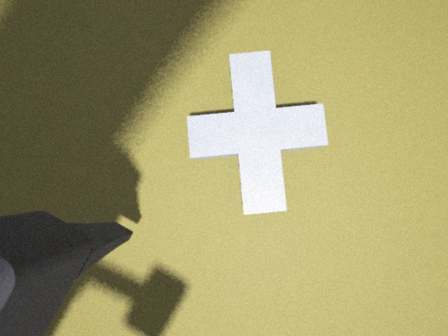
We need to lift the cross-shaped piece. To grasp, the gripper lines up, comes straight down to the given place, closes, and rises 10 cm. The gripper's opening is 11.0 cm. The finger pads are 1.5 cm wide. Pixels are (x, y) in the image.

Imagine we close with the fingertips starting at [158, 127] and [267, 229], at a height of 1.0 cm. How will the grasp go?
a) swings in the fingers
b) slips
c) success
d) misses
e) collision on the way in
b
